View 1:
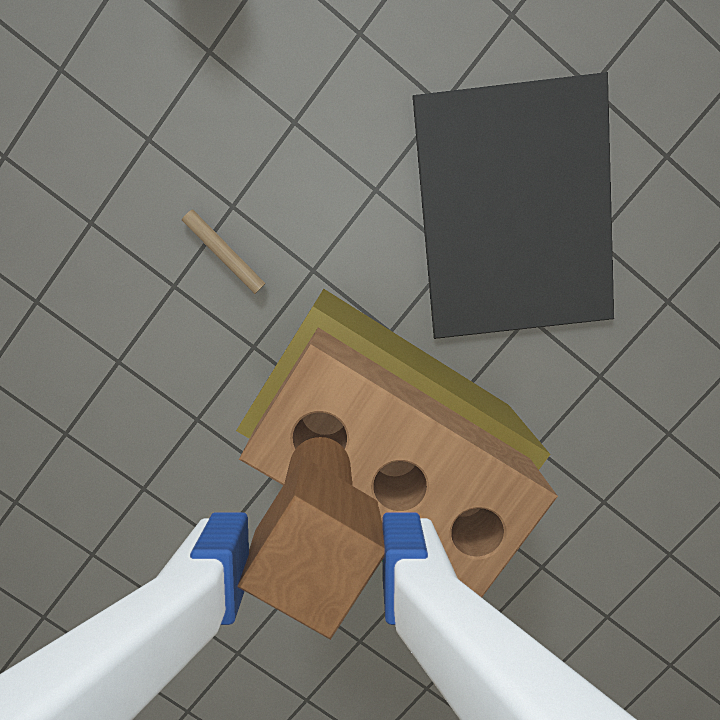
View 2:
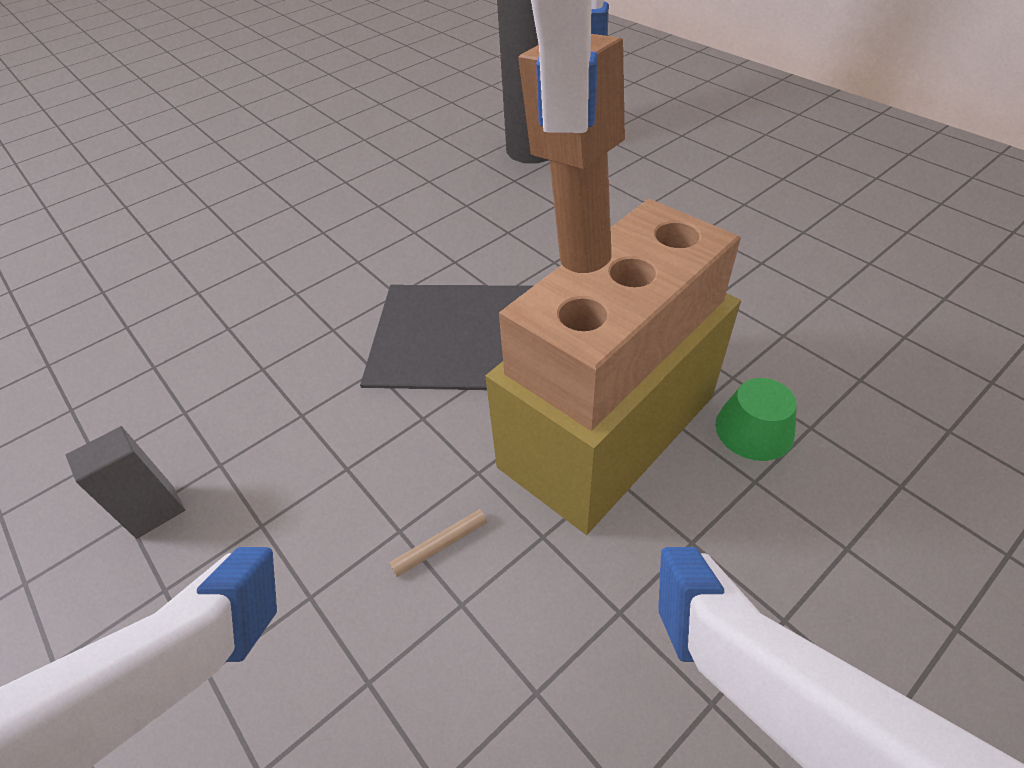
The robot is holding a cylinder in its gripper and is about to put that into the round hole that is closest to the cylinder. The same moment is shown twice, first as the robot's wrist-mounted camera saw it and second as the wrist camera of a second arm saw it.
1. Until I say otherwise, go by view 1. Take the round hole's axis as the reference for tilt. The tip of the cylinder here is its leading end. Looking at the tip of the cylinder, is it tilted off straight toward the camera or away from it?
Away
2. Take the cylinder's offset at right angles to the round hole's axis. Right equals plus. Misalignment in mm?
2 mm
